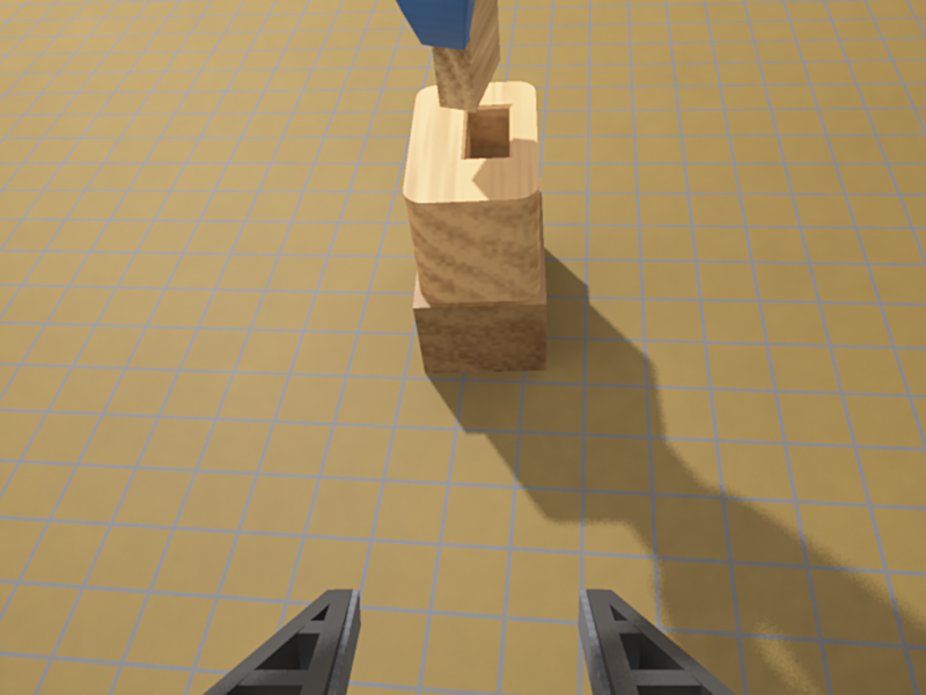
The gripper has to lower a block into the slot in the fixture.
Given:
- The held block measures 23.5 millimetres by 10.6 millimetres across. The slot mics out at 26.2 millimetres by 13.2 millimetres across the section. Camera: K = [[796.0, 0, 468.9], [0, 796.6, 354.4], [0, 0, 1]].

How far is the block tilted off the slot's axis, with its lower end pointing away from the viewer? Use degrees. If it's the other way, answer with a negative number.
+7
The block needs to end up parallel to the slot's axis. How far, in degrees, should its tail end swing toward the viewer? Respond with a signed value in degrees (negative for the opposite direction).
-7
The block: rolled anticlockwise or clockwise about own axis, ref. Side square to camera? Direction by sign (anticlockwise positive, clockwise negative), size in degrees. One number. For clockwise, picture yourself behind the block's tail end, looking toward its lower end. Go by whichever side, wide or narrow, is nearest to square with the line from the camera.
-21
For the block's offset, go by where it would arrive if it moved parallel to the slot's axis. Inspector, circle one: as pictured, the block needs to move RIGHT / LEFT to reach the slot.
Right
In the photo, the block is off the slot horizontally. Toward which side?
The left side
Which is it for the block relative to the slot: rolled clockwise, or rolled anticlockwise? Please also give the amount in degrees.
Clockwise, 16°
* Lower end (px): [470, 84]
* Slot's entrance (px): [487, 130]
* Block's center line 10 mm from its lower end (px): [468, 53]
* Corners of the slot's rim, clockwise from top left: [467, 107], [509, 105], [509, 155], [464, 157]
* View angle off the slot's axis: 57°
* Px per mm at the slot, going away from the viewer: 1.9
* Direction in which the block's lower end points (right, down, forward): [0.07, 0.56, 0.83]
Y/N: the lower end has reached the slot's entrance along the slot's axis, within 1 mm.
No
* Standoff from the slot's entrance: 16.1 mm
